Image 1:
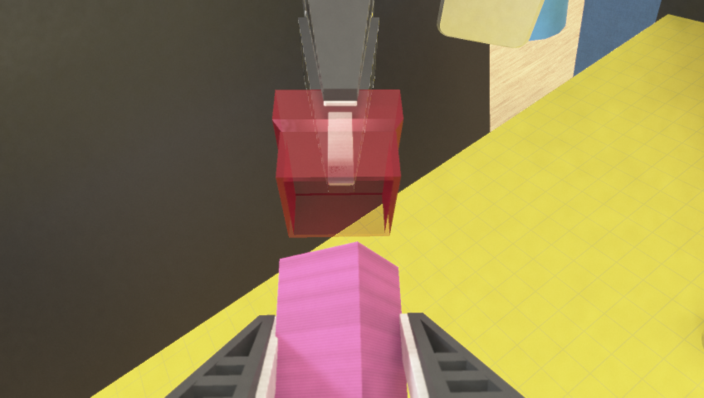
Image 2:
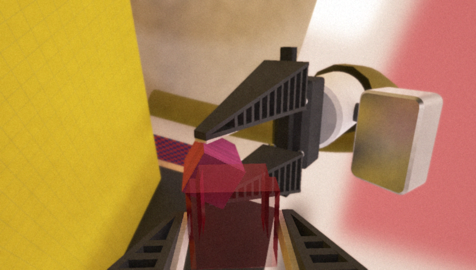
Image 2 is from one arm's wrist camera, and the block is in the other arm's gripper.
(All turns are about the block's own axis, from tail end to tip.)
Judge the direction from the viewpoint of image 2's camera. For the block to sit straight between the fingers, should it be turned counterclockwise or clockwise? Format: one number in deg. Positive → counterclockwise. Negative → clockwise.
31
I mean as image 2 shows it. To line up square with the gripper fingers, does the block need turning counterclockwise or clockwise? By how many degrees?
31 deg counterclockwise
